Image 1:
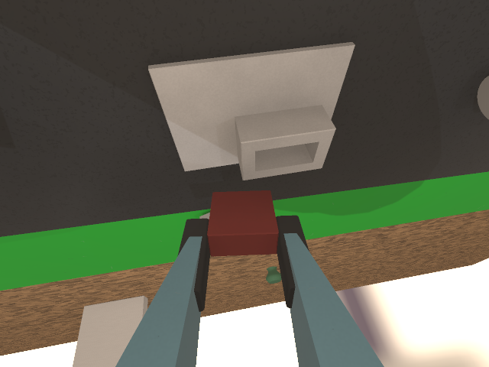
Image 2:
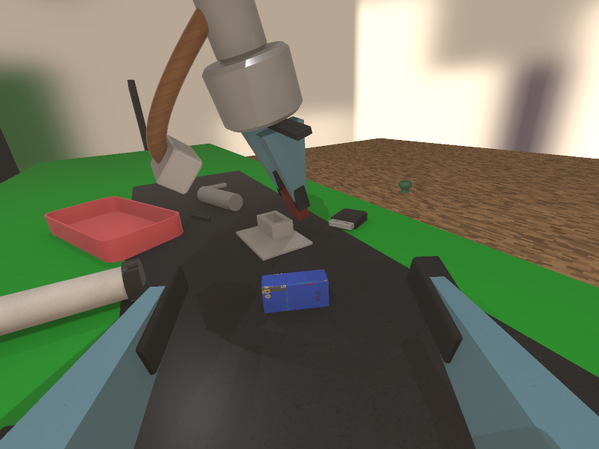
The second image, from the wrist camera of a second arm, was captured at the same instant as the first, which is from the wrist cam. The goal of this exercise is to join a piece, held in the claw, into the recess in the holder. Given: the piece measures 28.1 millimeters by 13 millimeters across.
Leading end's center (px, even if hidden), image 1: (241, 201)
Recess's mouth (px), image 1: (285, 157)
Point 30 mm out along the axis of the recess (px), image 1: (306, 213)
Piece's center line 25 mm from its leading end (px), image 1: (243, 238)
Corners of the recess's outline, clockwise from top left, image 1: (255, 151), (319, 141), (313, 162), (255, 171)
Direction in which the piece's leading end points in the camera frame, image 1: [-0.03, -0.57, 0.82]
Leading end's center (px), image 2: (298, 213)
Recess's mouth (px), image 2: (274, 217)
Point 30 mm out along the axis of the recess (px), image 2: (271, 192)
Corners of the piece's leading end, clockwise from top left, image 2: (287, 210), (296, 205), (309, 215), (299, 221)
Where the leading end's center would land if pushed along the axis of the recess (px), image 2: (298, 219)
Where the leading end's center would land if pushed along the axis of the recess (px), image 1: (239, 189)
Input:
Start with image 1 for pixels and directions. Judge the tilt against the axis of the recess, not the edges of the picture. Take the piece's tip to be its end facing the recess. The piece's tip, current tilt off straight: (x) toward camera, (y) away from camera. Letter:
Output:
y
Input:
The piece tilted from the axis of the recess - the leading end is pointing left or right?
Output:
Right
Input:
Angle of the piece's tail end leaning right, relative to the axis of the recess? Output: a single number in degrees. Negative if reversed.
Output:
-3
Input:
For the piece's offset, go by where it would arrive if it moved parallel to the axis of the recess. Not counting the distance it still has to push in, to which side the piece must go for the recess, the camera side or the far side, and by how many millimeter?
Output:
To the camera side, 14.9 mm.
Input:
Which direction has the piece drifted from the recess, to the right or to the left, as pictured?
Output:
It has drifted to the left.
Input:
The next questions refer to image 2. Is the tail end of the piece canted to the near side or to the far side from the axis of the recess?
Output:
Near side
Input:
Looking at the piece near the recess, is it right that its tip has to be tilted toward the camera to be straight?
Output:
Yes
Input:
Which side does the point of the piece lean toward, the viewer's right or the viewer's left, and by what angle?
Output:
The viewer's right, 13°
